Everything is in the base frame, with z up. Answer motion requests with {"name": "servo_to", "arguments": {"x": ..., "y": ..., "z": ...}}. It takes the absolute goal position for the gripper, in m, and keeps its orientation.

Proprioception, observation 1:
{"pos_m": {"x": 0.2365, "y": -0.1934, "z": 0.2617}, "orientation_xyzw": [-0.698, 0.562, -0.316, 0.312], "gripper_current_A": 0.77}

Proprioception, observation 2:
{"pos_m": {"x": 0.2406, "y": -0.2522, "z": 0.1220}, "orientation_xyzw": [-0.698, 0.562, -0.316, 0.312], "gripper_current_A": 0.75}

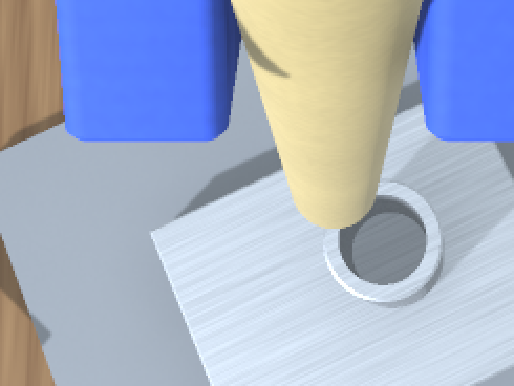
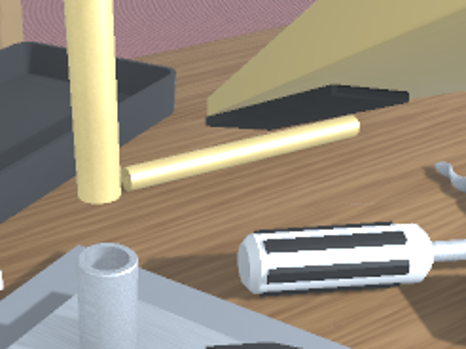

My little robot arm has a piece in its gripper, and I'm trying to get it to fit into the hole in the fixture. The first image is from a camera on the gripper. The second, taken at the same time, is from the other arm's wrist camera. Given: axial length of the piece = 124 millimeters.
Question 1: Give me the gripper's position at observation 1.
{"x": 0.2365, "y": -0.1934, "z": 0.2617}
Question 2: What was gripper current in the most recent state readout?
0.75 A
